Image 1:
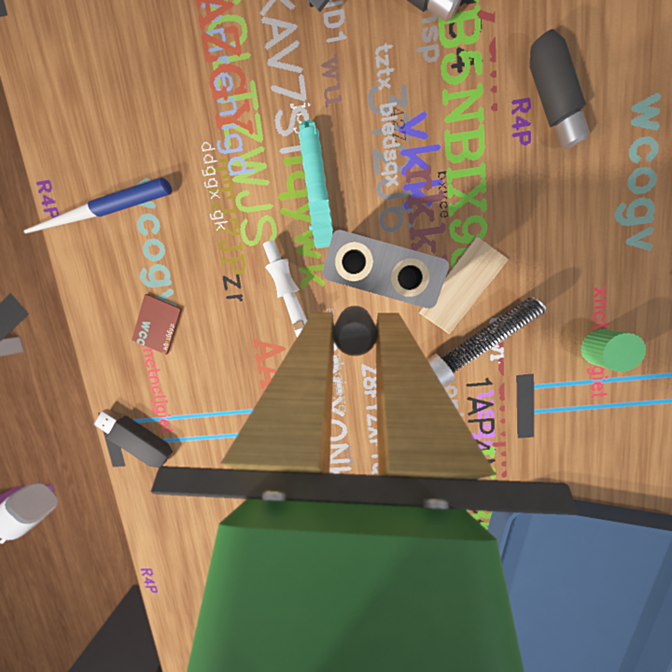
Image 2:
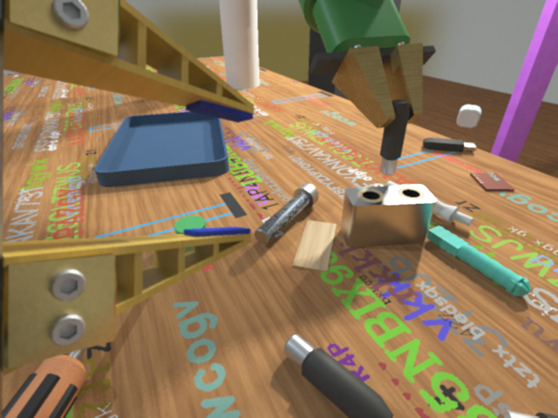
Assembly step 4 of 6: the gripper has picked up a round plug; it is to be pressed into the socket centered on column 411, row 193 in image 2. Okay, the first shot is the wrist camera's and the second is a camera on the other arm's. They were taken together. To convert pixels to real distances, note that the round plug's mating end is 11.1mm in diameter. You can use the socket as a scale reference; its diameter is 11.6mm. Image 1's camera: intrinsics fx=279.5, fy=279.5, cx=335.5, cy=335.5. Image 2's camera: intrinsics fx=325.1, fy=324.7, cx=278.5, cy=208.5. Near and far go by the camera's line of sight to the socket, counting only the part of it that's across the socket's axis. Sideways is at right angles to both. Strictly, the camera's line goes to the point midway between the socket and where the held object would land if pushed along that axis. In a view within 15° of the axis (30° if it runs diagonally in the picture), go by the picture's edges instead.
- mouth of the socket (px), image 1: (353, 261)
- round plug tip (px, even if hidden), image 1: (354, 318)
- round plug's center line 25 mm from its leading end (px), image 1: (354, 326)
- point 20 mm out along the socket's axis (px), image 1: (353, 257)
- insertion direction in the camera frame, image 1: [0.07, -0.17, 0.98]
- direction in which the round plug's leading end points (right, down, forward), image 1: [0.07, -0.17, 0.98]
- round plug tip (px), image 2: (387, 172)
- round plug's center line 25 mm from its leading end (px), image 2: (392, 140)
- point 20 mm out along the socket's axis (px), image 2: (417, 166)
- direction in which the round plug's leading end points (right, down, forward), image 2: [0.02, 0.84, 0.54]
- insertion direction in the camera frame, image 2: [0.01, 0.84, 0.54]
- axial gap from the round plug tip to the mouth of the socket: 3.0 mm
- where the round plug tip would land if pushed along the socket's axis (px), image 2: (386, 176)
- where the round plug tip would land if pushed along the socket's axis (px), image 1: (354, 318)
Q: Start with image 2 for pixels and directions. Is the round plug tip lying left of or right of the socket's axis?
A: left
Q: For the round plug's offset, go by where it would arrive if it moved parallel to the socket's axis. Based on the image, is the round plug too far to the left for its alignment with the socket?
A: Yes
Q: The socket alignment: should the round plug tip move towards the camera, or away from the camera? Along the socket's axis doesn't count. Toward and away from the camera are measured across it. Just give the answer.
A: towards
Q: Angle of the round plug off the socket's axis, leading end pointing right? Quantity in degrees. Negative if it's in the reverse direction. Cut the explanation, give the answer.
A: 0.4
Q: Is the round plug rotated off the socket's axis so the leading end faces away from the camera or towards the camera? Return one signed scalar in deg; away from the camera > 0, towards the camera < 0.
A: -0.2
